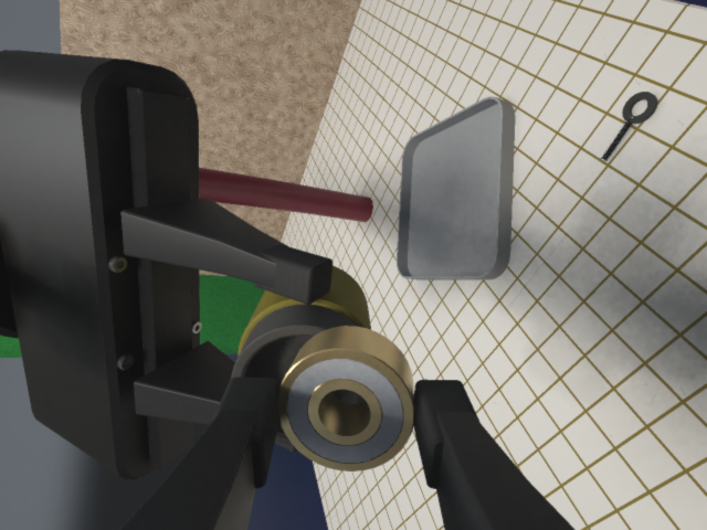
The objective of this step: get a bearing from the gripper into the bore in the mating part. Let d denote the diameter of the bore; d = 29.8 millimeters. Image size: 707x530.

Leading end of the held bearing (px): [351, 383]
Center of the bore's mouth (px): [302, 390]
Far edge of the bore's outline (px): [300, 438]
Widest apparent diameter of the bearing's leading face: 123 px
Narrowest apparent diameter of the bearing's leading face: 108 px
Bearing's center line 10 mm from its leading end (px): [345, 407]
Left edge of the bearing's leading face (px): [291, 375]
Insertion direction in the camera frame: [-0.03, -0.31, 0.95]
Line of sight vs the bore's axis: 36 degrees
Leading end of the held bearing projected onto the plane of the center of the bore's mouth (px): [351, 371]
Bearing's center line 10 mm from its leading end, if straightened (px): [352, 411]
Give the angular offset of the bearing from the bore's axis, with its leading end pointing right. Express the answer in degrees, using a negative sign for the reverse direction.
9
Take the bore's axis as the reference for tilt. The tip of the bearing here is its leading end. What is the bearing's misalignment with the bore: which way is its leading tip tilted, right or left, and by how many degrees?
Right, 9 degrees
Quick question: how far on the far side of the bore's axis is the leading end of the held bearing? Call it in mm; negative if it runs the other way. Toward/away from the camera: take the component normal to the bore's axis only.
-6
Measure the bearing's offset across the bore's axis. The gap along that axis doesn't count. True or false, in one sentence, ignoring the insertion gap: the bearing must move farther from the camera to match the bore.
True, it must move farther from the camera.
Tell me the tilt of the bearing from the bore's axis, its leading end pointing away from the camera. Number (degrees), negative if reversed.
3
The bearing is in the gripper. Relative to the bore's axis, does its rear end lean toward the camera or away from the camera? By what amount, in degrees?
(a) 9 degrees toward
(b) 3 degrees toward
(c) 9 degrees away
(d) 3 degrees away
b
